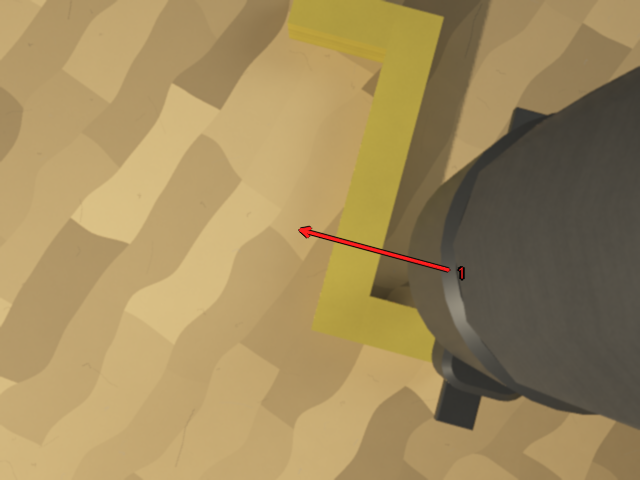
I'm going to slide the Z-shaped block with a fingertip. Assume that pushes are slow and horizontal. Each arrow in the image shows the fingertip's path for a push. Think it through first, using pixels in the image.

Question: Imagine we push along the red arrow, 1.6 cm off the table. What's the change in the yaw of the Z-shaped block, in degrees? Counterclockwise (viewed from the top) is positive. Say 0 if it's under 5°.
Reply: Center of mass: (376, 174)
Path: (448, 269) to (301, 230)
Looking along the push, its line passes 3.8 cm left of the center of mass.
Pushing on the left turns it clockwise.
Answer: -23
